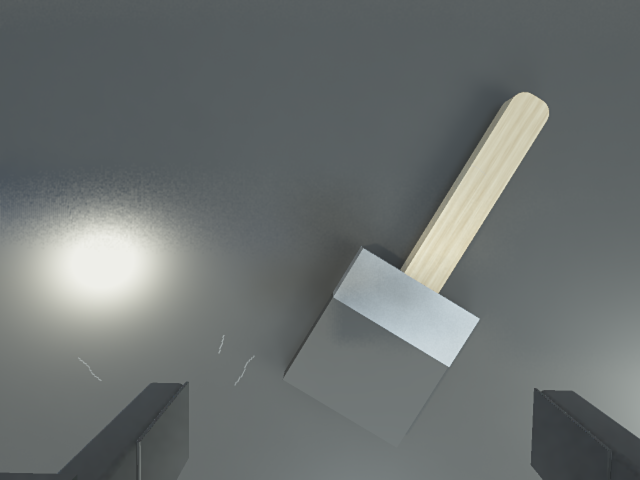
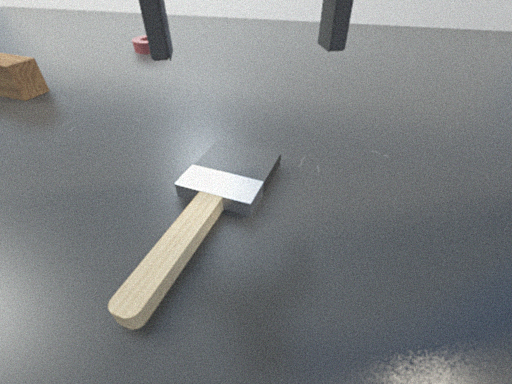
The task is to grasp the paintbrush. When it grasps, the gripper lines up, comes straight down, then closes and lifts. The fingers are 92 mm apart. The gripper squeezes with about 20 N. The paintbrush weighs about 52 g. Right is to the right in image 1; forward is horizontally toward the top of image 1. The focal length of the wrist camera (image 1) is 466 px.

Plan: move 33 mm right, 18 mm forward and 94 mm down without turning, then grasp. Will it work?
Yes

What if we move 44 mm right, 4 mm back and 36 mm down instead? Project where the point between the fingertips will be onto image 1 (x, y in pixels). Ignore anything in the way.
[479, 387]

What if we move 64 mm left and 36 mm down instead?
[167, 375]
